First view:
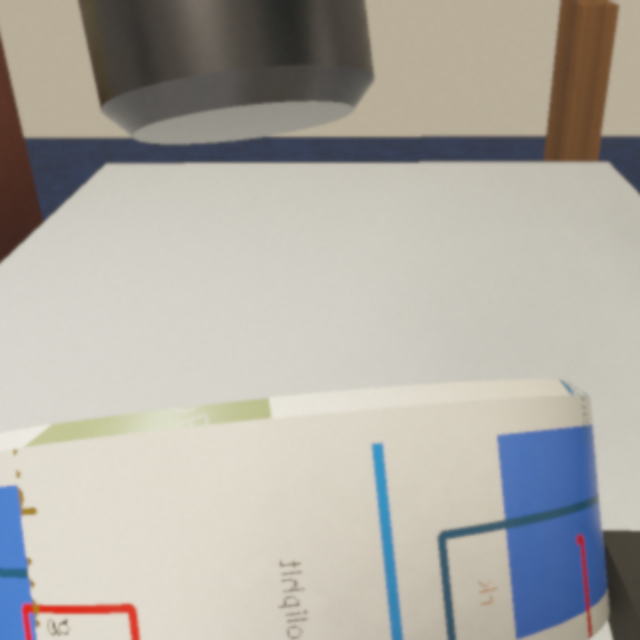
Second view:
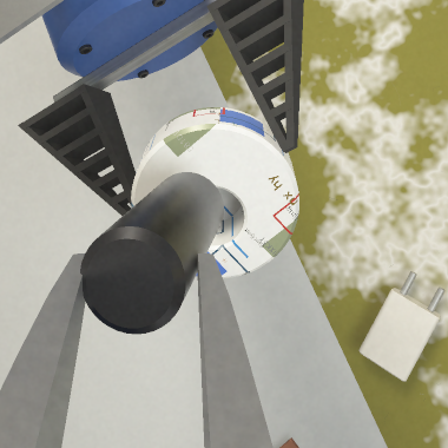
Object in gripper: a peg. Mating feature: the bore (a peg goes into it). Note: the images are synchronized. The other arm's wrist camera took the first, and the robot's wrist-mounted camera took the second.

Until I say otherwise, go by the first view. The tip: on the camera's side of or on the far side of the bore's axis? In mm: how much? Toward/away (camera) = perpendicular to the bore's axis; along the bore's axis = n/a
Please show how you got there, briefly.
The first view: tip at [244, 124], bore at [321, 413]
The second view: tip at [188, 206], bore at [212, 218]
Let g be the gap along the axis, d the offset away from the first view's camera, and s the offset to the right in the first view
s ≈ -4.1 mm
In the first view it looks 24.1 mm out along the axis: 1.0 g - 0.04 d = 24.1
In the second view it looks -2.9 mm out along the axis: 0.44 g + 0.68 d + 0.59 s = -2.9
Solving: g = 23.5 mm, d = -15.9 mm
Answer: camera's side, 15.9 mm
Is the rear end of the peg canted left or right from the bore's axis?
left
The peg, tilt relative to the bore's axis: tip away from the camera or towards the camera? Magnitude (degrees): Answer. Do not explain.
away, 13°
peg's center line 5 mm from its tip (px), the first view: [233, 57]
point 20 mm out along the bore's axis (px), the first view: [300, 216]
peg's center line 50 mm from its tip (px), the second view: [153, 253]
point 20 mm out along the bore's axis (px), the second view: [210, 246]
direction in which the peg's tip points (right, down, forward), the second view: [0.18, -0.05, 0.98]
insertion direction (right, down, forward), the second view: [0.08, -0.26, 0.96]
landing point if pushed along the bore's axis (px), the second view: [193, 177]
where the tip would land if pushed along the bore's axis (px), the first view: [276, 409]
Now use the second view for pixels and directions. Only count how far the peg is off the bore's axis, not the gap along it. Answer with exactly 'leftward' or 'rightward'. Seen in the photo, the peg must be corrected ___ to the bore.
rightward
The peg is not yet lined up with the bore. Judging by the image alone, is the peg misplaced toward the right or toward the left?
Toward the left
